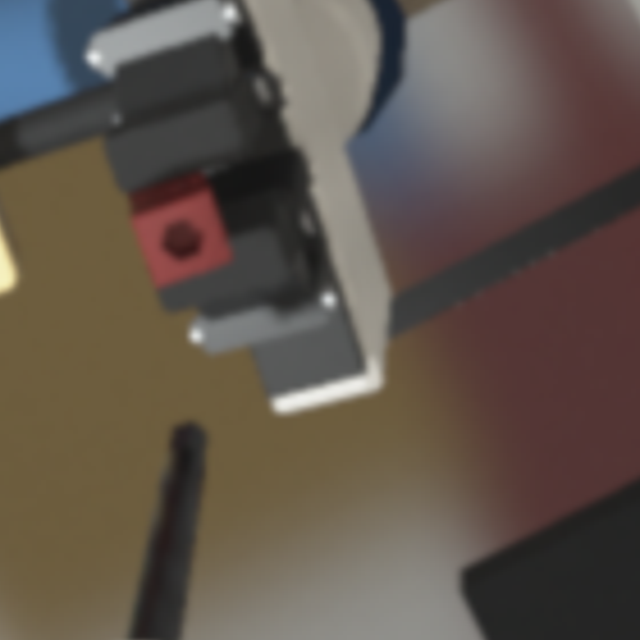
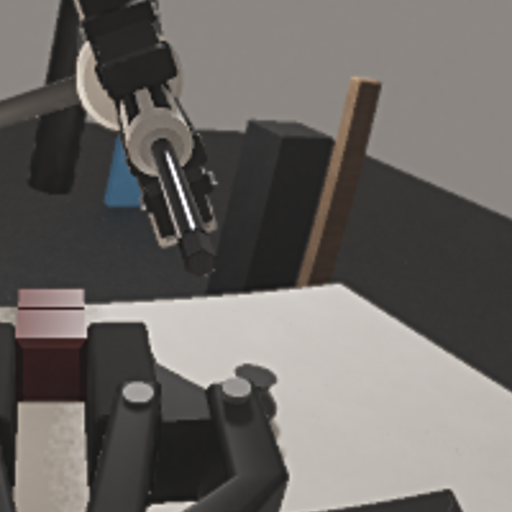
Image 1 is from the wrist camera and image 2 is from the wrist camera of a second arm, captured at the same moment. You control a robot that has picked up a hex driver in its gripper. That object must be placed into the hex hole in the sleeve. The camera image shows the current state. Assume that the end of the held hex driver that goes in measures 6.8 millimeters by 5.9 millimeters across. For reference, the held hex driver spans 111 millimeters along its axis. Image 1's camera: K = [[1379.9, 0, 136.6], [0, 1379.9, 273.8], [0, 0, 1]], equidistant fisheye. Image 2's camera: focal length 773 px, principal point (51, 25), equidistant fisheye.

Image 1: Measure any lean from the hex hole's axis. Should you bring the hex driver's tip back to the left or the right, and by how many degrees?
The left, 8°

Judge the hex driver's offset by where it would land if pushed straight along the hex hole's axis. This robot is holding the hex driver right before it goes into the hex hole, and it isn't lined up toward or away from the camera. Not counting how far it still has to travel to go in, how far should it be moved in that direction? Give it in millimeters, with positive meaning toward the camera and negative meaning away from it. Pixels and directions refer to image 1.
+31 mm

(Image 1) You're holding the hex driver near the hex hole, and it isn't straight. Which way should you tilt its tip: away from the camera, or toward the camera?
away

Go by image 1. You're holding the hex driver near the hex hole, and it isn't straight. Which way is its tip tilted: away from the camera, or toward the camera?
toward

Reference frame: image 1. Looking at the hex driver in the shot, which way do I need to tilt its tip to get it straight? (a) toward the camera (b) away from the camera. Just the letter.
b
